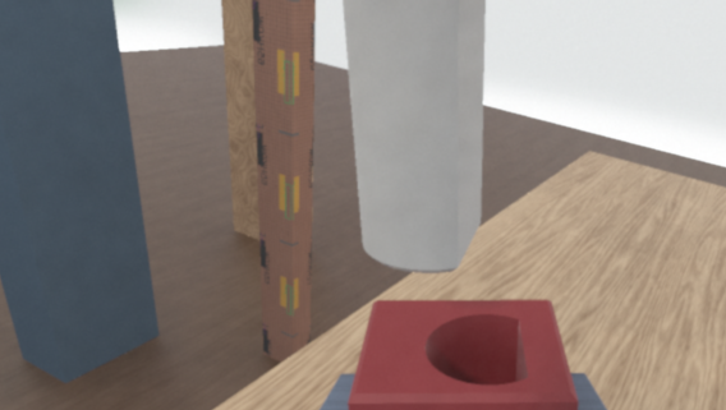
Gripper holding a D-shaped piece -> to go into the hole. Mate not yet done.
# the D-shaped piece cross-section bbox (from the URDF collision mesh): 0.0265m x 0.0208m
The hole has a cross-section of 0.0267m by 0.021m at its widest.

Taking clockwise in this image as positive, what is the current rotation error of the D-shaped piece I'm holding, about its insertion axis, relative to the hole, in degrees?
+12.4°
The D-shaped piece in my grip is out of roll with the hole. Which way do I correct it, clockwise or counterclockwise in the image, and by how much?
Counterclockwise, by 12.4°.
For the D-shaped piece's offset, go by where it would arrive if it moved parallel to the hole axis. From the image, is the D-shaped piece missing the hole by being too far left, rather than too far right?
Yes
